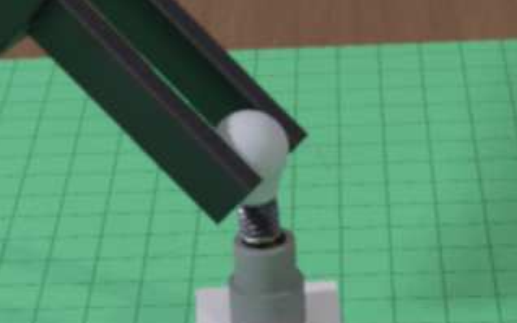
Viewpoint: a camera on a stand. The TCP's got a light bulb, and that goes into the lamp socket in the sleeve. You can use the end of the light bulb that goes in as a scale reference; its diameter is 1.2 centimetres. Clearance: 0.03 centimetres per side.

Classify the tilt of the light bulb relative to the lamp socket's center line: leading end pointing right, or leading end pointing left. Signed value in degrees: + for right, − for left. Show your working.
Leading end at (261, 234)
30 mm back along its center line: (246, 135)
If it were straight, that would be at (255, 136)
The difference has a component of 8.9 px left
At about 3.69 px/mm, that's 8.9 / 3.69 = 2.4 mm
Its tail end leans asin(2.4 / 30) = 5° that way, so its leading end points right
Final answer: 5
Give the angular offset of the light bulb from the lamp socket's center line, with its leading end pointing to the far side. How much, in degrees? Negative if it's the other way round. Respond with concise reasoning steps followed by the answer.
Leading end at (261, 234)
30 mm back along its center line: (246, 135)
If it were straight, that would be at (255, 136)
The difference has a component of 2.0 px to the far side
At about 1.57 px/mm, that's 2.0 / 1.57 = 1.3 mm
Its tail end leans asin(1.3 / 30) = 2° that way, so its leading end points to the near side
Final answer: -2
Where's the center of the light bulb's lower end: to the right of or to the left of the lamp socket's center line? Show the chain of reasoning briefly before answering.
Leading end at (261, 234), lamp socket at (263, 238)
Gap along the axis ≈ 1.9 mm
Pushed straight in, it lands at (261, 240)
Its miss has a component of 2.5 px left
Scale that way ≈ 3.59 px/mm
Offset = 2.5 / 3.59 = 0.7 mm
Final answer: Left
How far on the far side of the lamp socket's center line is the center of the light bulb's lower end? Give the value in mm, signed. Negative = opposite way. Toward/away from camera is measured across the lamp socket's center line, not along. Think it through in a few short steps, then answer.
Leading end at (261, 234), lamp socket at (263, 238)
Gap along the axis ≈ 1.9 mm
Pushed straight in, it lands at (261, 240)
Its miss has a component of 1.2 px to the near side
Scale that way ≈ 1.69 px/mm
Offset = 1.2 / 1.69 = 0.7 mm
Final answer: -0.7
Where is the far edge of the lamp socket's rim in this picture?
(263, 228)
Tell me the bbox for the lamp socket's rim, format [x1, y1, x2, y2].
[241, 228, 286, 249]
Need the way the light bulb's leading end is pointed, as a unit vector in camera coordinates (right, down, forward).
[0.14, 0.87, 0.46]
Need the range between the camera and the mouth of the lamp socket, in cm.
57.8 cm
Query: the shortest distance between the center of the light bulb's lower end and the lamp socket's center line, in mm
1.0 mm
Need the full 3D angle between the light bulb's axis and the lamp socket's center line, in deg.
5°
